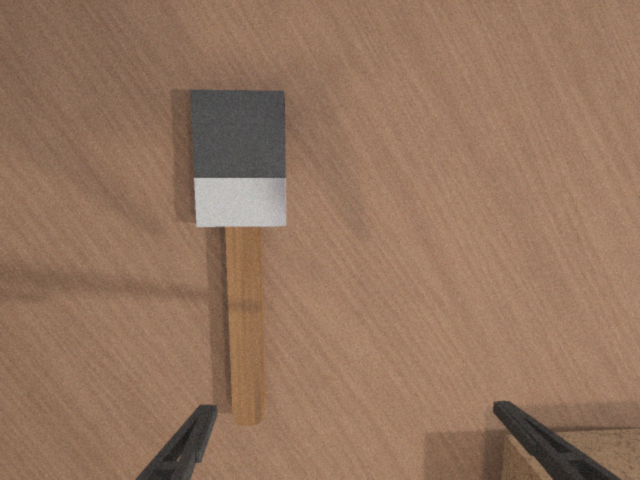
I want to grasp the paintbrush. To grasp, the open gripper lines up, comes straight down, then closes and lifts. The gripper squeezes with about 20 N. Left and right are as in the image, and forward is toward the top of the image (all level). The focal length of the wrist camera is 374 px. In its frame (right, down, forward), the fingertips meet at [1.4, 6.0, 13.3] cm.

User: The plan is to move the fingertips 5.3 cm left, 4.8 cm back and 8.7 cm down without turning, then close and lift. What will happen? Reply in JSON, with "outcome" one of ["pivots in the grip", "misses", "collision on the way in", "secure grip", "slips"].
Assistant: {"outcome": "secure grip"}
